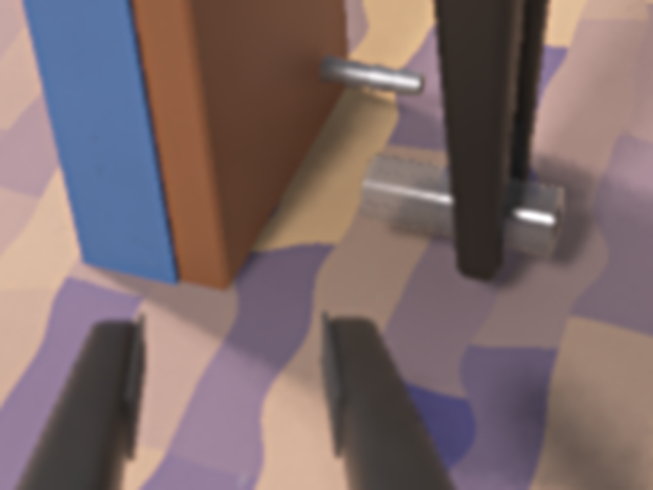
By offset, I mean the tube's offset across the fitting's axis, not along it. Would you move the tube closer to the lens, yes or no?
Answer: No
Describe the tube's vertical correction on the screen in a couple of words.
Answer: Move it up
